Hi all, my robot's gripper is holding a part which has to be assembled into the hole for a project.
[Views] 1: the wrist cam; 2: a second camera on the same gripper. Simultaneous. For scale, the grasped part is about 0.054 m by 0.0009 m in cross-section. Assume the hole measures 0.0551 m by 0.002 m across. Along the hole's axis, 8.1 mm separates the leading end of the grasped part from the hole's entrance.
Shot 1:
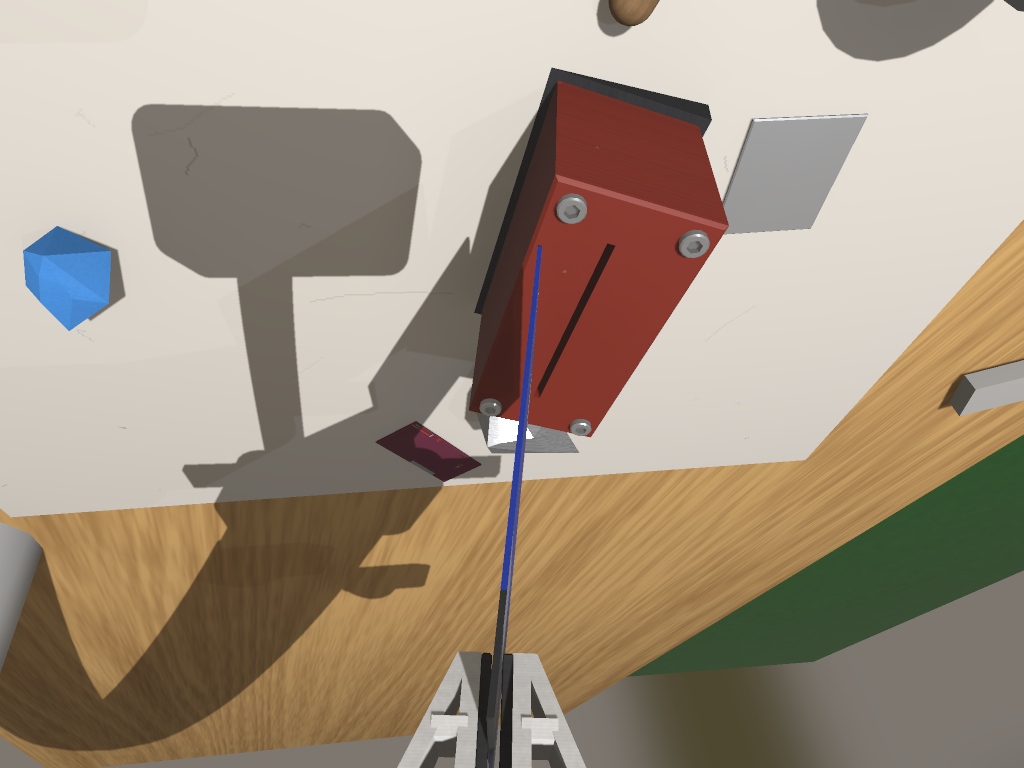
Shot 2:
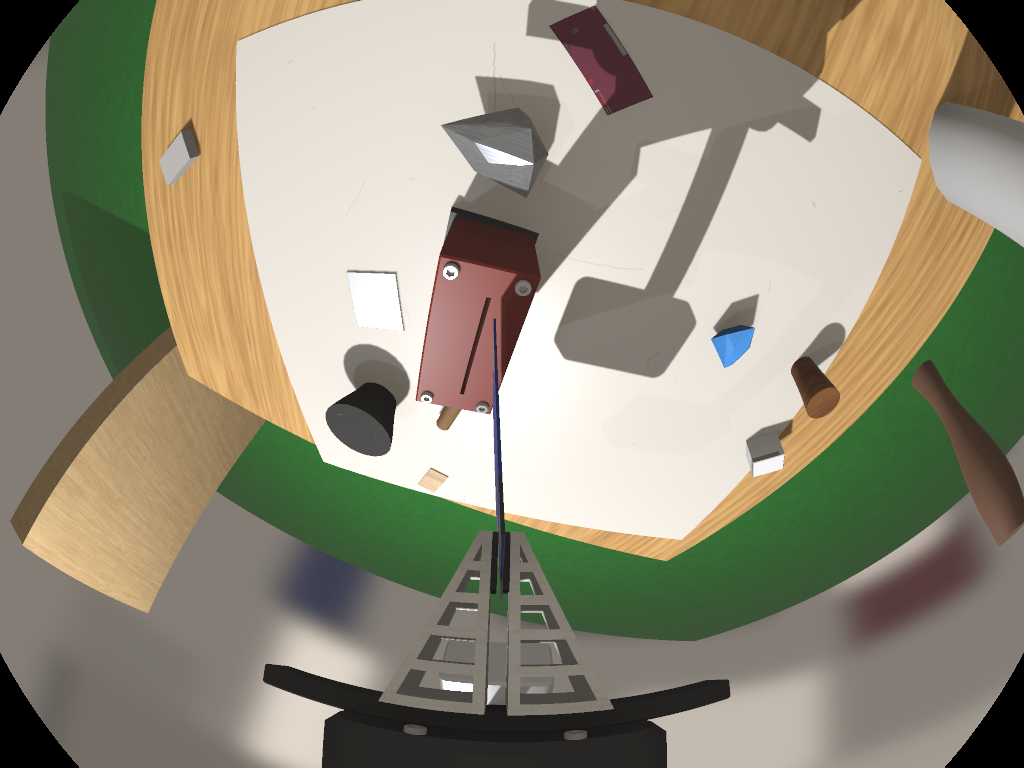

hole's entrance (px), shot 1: (568, 331)
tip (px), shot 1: (533, 336)
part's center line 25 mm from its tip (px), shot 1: (524, 421)
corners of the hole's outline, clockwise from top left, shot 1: (606, 244), (614, 247), (539, 397), (533, 395)
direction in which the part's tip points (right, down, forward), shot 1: [0.09, -0.78, 0.62]
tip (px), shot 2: (494, 372)
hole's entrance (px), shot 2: (473, 351)
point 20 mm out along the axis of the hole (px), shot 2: (470, 383)
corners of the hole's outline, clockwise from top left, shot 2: (486, 297), (491, 299), (464, 394), (460, 393)
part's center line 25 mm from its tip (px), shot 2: (495, 415)
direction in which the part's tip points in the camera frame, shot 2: [-0.06, -0.66, 0.75]
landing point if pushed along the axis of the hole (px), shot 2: (494, 360)
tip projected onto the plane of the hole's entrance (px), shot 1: (534, 313)
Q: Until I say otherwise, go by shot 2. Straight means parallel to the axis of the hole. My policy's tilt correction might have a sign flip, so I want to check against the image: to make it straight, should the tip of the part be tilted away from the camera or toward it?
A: The tip should be tilted toward the camera.
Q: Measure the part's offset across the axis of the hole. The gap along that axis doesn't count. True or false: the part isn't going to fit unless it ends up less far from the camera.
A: True
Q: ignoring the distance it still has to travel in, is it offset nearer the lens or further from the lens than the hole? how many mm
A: further from the lens, 5 mm
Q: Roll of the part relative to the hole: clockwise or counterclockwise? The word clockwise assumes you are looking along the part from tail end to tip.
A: counterclockwise
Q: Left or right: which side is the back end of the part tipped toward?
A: Right
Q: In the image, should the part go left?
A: Yes
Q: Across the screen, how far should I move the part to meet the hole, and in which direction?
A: 9 mm to the left
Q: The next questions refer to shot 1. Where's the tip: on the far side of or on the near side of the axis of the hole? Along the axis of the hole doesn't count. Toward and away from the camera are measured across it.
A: near side
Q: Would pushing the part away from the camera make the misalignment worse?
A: No
